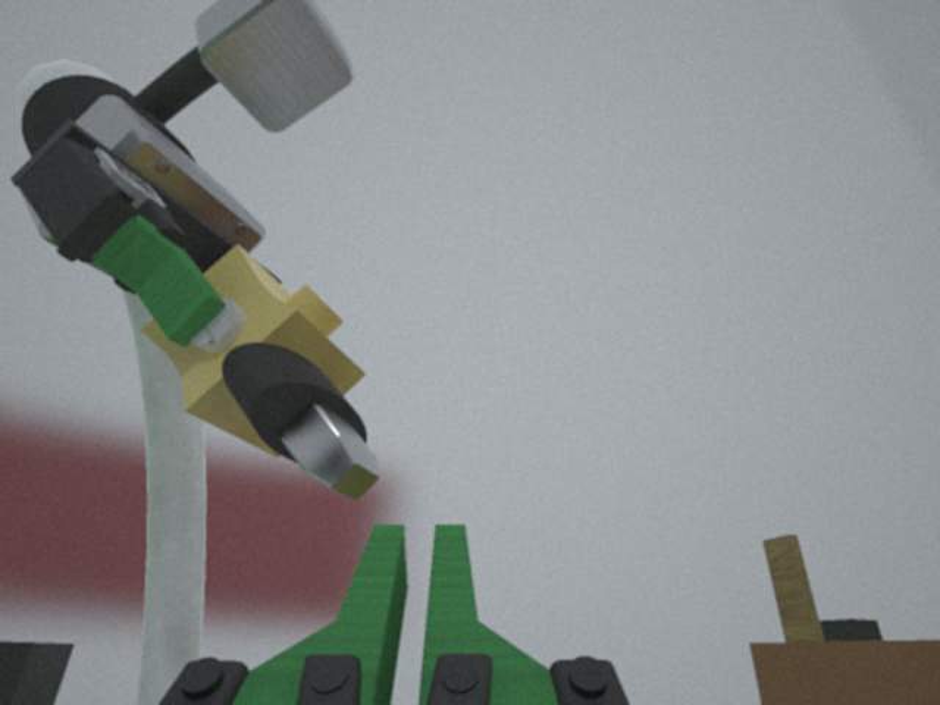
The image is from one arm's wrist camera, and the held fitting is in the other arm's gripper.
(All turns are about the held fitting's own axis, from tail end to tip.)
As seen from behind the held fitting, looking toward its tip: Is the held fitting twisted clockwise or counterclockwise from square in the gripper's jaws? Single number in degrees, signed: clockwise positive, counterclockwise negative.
-6
